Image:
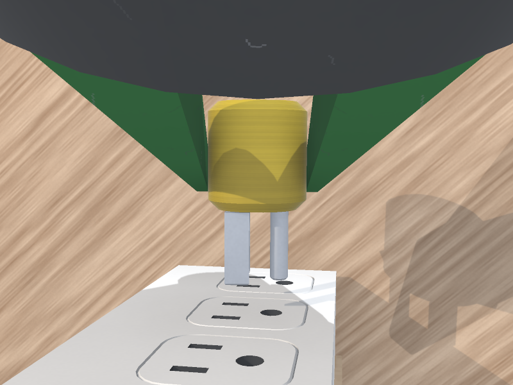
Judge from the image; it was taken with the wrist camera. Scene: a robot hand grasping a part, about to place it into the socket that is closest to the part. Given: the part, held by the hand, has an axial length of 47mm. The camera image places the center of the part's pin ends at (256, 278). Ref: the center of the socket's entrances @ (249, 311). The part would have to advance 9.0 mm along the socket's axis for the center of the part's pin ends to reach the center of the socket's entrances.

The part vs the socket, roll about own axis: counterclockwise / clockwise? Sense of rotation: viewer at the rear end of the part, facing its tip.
Counterclockwise
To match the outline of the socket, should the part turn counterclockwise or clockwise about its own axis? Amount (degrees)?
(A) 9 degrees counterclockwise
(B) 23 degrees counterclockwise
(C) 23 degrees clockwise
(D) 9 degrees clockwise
D
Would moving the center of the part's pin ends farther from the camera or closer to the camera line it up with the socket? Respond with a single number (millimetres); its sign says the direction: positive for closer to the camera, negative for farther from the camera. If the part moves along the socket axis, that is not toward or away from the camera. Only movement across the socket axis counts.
-0.1
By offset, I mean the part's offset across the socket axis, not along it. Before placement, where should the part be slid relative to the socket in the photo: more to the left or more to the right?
It should be slid more to the left.
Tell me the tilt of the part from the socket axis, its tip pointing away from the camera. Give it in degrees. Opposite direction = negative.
+1
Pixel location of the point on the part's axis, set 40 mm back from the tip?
(257, 128)
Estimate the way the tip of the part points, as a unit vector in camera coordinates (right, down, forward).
[0.00, 1.00, 0.09]
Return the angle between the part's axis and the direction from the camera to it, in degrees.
76 degrees
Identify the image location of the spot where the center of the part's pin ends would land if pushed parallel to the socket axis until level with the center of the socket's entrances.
(256, 311)
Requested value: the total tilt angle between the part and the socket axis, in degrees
1 degree
